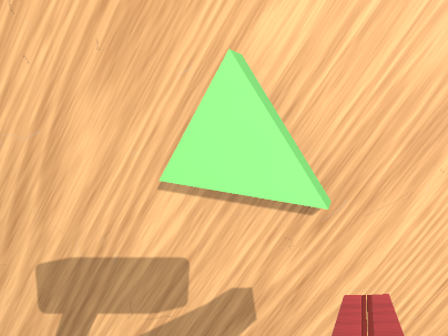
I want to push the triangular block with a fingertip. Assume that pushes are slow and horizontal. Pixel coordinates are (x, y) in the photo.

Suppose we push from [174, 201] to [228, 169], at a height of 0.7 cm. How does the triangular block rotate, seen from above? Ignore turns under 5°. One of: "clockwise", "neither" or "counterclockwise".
clockwise
